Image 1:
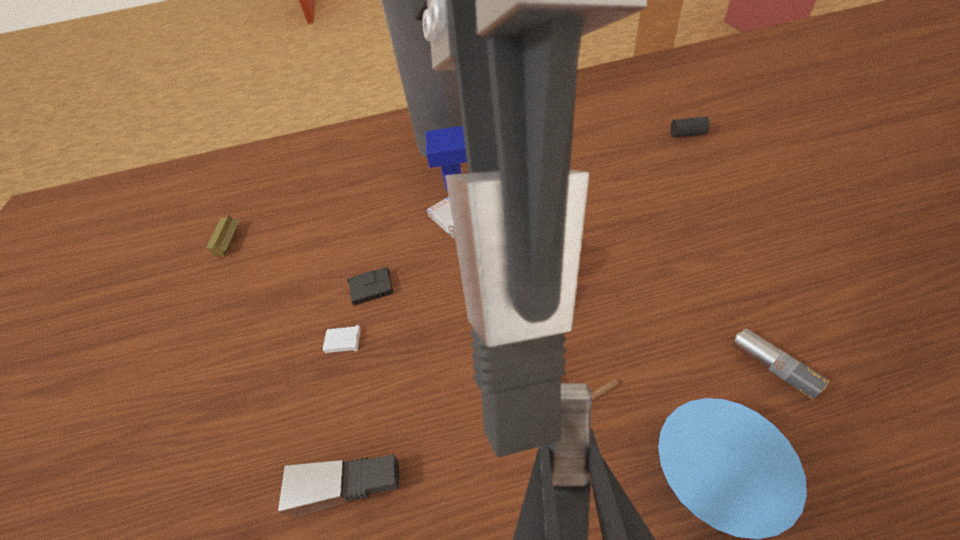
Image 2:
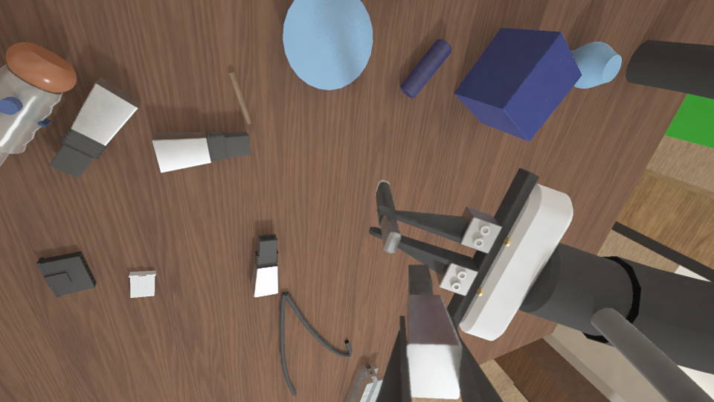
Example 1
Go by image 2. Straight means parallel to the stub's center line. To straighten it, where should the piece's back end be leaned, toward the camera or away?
It should be leaned away from the camera.
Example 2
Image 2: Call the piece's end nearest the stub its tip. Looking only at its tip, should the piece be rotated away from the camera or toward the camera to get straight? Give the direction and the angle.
Toward the camera, 2°
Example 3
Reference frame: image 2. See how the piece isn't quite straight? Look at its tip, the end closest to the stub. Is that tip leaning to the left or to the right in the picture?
Right
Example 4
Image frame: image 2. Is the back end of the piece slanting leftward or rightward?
It slants leftward.
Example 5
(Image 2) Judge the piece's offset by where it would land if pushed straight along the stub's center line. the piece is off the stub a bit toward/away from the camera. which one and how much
away, 22.5 mm
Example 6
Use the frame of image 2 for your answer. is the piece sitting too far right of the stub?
yes
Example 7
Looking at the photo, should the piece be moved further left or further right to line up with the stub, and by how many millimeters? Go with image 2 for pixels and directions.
Further left, 9.0 mm
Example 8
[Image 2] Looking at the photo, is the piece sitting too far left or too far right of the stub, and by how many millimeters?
Too far right, 9.0 mm
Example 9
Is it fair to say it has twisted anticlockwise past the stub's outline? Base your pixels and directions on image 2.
Yes
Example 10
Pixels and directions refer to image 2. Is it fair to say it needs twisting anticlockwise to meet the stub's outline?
No
